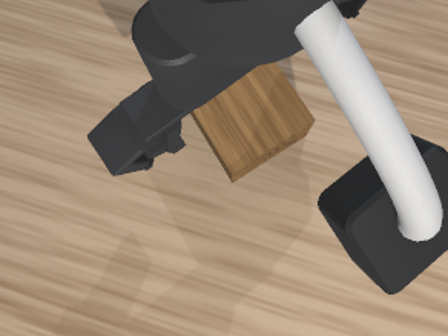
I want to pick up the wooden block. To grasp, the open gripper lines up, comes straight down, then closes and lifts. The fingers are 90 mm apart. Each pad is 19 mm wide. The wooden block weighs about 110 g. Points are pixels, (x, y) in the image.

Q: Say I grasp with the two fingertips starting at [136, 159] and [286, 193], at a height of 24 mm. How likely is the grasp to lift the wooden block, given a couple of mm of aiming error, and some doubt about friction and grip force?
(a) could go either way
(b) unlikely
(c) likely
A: b
